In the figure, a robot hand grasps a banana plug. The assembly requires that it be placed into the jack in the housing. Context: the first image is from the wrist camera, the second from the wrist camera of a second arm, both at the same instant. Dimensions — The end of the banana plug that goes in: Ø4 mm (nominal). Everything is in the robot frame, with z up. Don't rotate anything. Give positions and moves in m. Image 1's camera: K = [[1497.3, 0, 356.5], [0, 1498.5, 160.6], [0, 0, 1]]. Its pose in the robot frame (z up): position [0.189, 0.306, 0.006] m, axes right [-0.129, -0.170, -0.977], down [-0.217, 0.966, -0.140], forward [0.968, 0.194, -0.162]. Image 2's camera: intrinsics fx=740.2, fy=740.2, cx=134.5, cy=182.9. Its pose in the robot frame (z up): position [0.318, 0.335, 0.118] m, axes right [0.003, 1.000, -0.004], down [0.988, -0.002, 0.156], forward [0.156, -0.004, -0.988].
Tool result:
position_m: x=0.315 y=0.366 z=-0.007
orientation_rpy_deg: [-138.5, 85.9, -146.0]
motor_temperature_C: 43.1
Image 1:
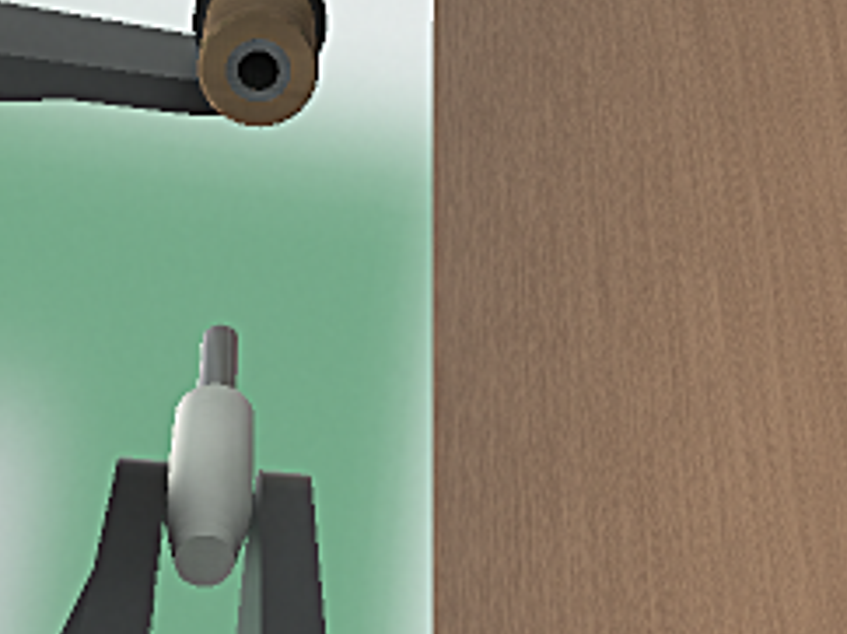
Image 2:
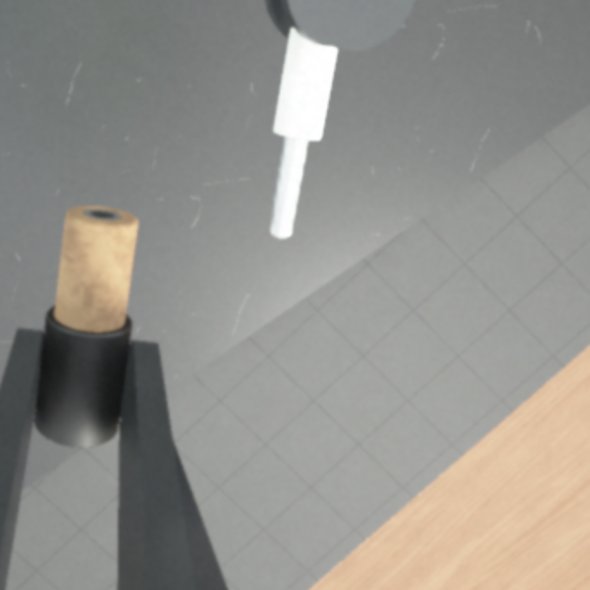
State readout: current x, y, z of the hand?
x=0.315 y=0.366 z=-0.007
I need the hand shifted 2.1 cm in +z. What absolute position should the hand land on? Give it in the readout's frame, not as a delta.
x=0.315 y=0.366 z=0.014
